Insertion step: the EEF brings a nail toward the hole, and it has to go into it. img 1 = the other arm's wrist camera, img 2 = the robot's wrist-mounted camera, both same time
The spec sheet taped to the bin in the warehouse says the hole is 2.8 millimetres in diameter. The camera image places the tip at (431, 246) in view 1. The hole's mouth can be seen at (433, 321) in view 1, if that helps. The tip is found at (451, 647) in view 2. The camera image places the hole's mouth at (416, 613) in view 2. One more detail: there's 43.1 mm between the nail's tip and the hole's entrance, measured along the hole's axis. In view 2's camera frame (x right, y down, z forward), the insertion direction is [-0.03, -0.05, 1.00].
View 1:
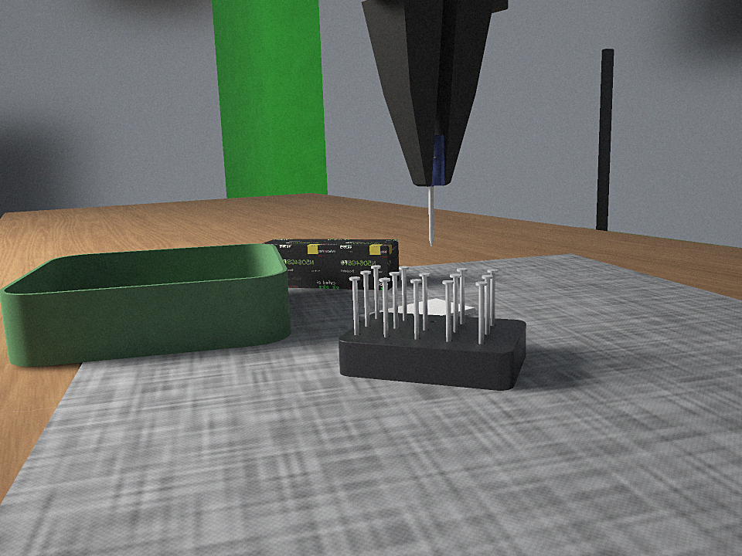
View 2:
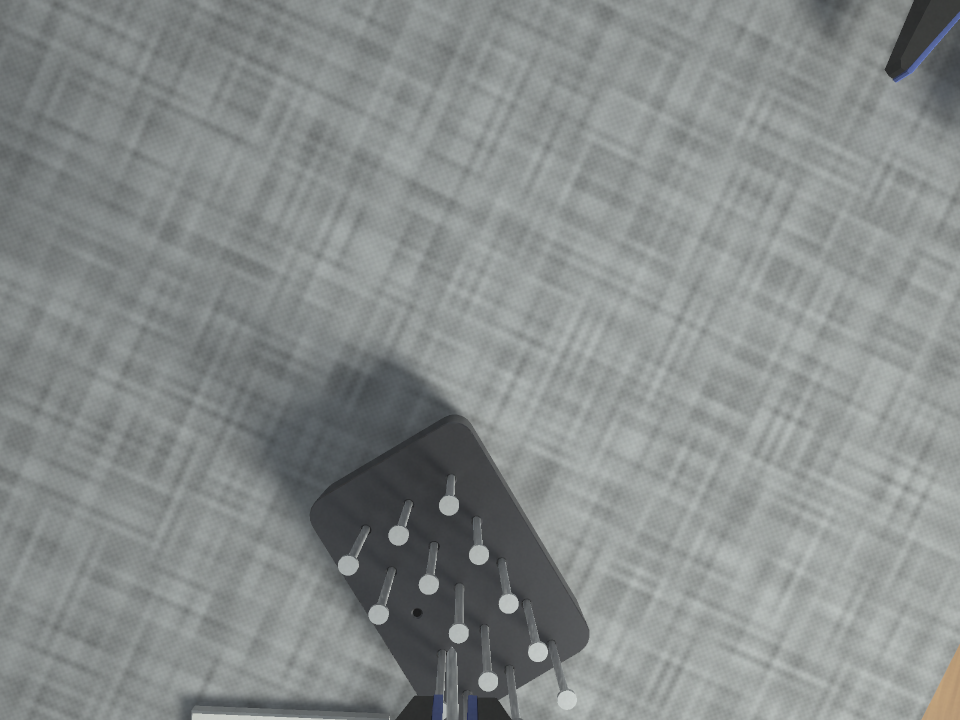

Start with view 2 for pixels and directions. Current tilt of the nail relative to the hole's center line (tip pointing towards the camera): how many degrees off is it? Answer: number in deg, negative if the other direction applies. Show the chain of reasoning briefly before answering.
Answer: If it were straight, the nail would be seen about 28° from end-on
It's seen about 26° from end-on
Its back end leans 28 - 26 = 2° closer to the camera, so its tip points farther from the camera
=> -2

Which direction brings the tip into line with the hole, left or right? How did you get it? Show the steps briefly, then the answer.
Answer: Tip at (451, 647), hole at (416, 613)
Gap along the axis ≈ 43.1 mm
Pushed straight in, it lands at (454, 576)
Its miss has a component of 33.4 px right
Scale that way ≈ 3.14 px/mm
Offset = 33.4 / 3.14 = 10.6 mm
=> left

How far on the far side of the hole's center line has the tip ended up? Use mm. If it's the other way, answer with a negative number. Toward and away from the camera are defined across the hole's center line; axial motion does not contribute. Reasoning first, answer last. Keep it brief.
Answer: View 2: tip at (451, 647), hole at (416, 613)
View 1: tip at (431, 246), hole at (433, 321)
Let g be the gap along the axis, d the offset away from view 2's camera, and s the offset to the right in view 2
s ≈ 10.6 mm
In view 2 it looks 6.4 mm out along the axis: 0.43 g + 0.9 d - 0.05 s = 6.4
In view 1 it looks 37.0 mm out along the axis: 0.96 g + 0.21 d - 0.17 s = 37.0
Solving: g = 43.3 mm, d = -13.0 mm
=> -13.0
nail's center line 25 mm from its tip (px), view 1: (431, 196)
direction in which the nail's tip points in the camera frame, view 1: [0.03, 0.97, 0.23]
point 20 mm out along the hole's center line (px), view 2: (411, 645)
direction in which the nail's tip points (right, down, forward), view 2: [-0.05, -0.01, 1.00]
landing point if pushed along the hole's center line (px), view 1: (432, 330)
